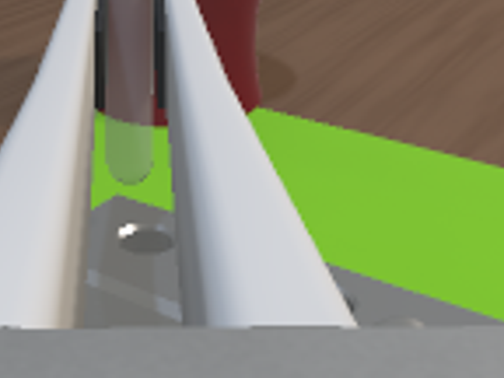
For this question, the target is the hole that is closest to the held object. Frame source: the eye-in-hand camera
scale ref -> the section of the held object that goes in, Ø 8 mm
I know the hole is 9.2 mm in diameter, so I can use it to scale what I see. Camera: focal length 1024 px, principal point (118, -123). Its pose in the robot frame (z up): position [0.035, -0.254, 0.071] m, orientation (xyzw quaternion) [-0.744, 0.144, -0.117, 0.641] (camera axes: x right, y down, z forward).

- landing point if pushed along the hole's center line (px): (130, 223)

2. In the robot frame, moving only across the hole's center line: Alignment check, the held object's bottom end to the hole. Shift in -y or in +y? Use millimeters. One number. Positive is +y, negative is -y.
-6.2
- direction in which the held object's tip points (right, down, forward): [0.00, 0.99, 0.11]

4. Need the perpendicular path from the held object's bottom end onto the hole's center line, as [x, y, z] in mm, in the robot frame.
[0.5, -6.2, 0.0]

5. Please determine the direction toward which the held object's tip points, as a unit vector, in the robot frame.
[-0.03, -0.04, -1.00]

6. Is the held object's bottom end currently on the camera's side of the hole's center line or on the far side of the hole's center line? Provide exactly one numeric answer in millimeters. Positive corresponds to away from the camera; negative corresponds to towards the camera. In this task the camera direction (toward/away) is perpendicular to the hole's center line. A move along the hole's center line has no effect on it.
+5.5

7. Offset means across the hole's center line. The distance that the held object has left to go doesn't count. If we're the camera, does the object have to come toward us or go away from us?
toward us
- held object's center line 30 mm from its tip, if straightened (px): (128, 17)
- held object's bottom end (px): (129, 182)
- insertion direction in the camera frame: [0.01, 0.99, 0.15]
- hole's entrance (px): (146, 238)
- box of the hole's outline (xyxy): [119, 225, 173, 252]

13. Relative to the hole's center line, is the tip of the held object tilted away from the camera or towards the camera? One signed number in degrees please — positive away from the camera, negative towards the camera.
-3

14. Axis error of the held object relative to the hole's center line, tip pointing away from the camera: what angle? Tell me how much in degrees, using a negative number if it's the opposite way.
-3
